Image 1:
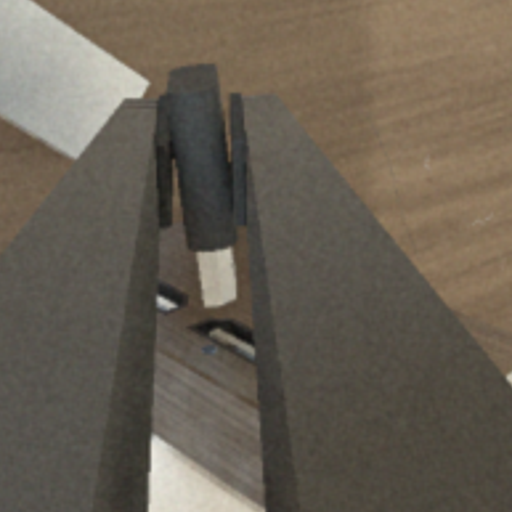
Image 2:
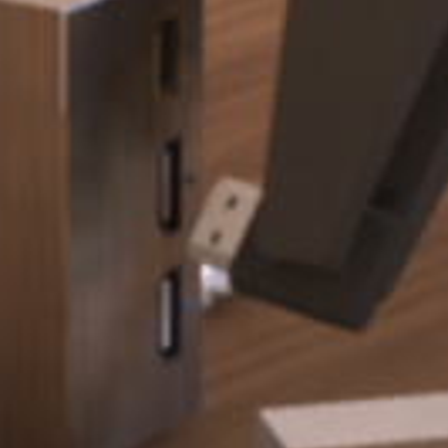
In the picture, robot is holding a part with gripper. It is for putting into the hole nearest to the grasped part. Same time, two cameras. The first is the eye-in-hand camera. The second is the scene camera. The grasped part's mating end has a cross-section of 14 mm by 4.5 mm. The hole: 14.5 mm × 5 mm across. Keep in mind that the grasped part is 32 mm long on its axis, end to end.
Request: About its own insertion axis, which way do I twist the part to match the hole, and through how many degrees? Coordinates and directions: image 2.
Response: Counterclockwise, through 37 degrees.
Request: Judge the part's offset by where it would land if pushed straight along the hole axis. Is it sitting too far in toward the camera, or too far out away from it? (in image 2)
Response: Too far out away from it
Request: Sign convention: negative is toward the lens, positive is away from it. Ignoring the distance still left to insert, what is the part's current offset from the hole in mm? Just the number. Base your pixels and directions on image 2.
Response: 1.3
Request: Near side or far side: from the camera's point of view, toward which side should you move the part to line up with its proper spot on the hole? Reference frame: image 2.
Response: Near side
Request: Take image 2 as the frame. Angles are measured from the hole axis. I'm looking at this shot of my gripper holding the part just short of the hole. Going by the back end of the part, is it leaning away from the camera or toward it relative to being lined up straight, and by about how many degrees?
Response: Away from the camera, 2°
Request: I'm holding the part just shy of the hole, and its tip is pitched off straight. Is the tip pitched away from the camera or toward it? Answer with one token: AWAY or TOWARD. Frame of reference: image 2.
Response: TOWARD
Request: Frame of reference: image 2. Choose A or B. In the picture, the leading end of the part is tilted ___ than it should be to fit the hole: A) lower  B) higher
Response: B
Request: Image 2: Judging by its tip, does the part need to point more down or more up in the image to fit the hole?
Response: down
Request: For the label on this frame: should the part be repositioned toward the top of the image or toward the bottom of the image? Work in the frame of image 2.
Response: Top
